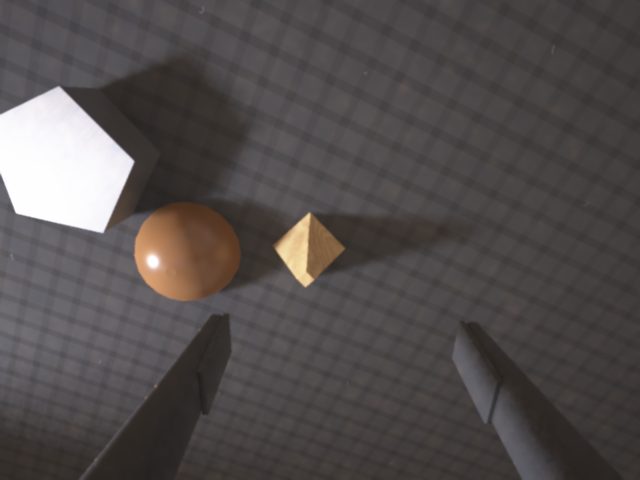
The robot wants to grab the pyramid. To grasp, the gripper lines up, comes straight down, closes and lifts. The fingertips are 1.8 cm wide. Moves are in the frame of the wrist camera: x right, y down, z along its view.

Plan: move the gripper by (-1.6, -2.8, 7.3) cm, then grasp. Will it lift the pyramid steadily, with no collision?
Yes

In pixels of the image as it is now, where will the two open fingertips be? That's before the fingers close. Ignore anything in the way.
(234, 253) and (381, 258)

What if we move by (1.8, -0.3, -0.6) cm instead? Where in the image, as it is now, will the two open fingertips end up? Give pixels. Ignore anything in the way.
(274, 328) and (508, 335)

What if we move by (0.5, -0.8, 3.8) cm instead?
(259, 296) and (436, 302)

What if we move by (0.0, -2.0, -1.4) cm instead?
(220, 286) and (470, 293)

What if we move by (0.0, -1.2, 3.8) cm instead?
(249, 289) and (426, 294)

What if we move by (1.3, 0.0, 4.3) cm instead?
(278, 310) and (449, 316)

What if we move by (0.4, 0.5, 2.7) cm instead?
(254, 329) and (442, 335)

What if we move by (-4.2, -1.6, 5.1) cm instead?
(174, 277) and (338, 282)

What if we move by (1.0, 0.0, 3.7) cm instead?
(269, 313) and (447, 318)
